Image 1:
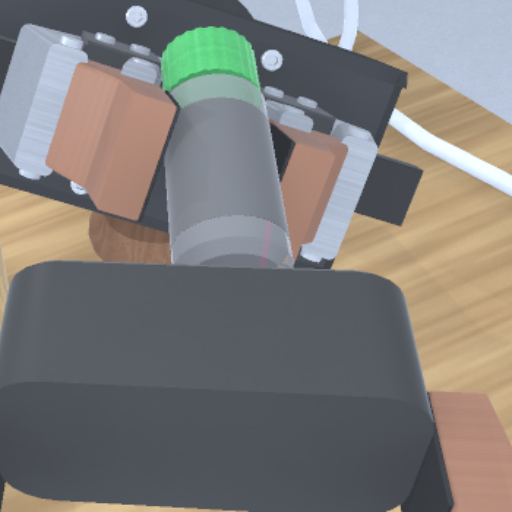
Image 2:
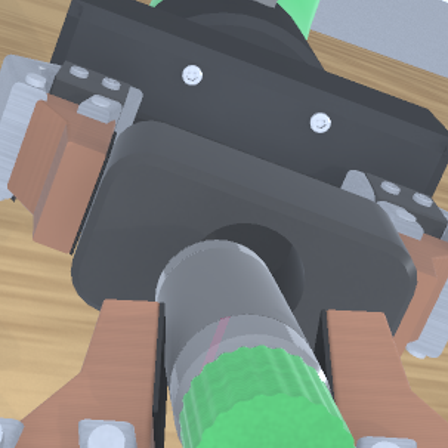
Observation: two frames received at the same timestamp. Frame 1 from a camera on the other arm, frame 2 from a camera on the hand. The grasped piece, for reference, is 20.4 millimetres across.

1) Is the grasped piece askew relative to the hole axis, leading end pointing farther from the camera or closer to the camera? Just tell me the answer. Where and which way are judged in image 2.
Farther
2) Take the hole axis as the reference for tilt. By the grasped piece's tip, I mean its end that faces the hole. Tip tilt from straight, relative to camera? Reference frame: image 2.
5° away from the camera.
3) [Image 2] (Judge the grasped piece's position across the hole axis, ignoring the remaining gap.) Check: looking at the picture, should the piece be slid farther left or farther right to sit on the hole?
Farther right
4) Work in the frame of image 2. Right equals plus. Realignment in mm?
6 mm
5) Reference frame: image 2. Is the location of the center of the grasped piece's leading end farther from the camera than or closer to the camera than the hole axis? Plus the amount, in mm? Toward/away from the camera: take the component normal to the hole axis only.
Closer, 2 mm
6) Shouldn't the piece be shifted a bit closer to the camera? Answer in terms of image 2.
No
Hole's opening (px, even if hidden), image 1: [198, 322]
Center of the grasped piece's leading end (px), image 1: [233, 280]
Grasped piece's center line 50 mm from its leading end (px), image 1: [208, 70]
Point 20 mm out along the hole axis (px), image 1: [198, 228]
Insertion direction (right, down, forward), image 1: [-0.08, 0.65, -0.76]
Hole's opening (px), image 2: [244, 278]
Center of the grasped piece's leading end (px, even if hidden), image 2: [214, 293]
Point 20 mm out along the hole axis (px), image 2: [251, 336]
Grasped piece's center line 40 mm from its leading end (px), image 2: [255, 415]
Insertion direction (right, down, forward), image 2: [0.08, -0.20, 0.98]
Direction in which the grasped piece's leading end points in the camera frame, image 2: [-0.03, -0.11, 0.99]
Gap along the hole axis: 9 mm
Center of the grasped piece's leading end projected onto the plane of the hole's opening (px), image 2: [213, 270]
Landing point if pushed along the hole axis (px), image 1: [236, 325]
